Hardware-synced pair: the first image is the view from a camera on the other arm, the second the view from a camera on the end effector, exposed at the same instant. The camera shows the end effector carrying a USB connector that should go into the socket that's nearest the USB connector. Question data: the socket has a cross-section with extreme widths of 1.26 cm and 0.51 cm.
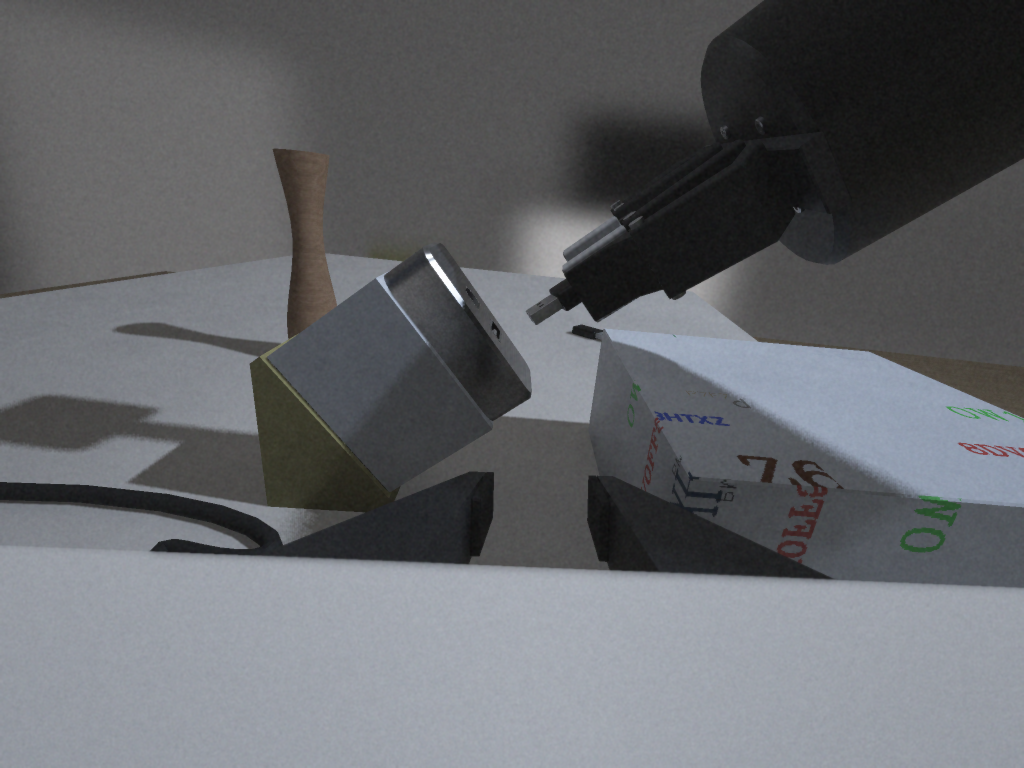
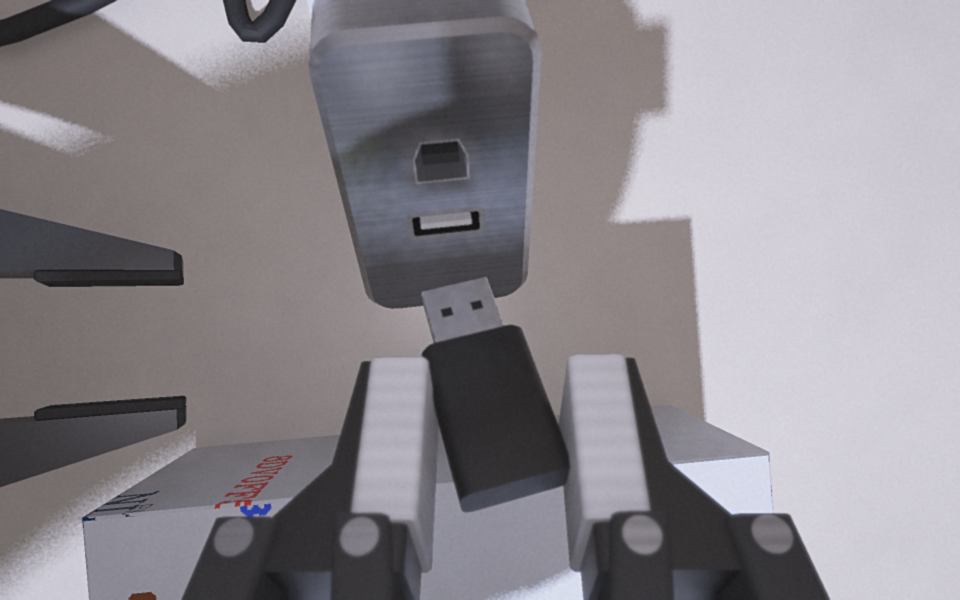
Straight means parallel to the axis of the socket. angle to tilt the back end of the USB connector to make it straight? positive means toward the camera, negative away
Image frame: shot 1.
+8°

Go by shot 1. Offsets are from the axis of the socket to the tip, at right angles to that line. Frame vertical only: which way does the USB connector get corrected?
Toward the top

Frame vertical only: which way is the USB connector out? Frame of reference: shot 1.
Toward the bottom

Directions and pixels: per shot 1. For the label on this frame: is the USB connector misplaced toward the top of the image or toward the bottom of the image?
Bottom

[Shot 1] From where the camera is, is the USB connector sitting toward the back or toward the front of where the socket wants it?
back

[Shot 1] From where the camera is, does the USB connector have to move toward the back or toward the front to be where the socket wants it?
front

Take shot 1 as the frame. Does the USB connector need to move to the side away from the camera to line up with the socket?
No
